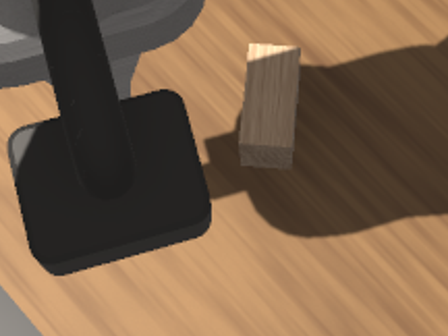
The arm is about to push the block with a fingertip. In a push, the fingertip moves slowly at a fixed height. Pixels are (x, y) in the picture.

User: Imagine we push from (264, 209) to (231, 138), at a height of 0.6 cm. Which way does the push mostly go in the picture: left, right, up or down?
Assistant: up

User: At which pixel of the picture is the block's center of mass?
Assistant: (270, 106)

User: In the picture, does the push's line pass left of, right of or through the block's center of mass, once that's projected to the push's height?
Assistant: Left of it

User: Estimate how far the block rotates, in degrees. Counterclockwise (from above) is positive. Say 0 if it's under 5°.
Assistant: -28
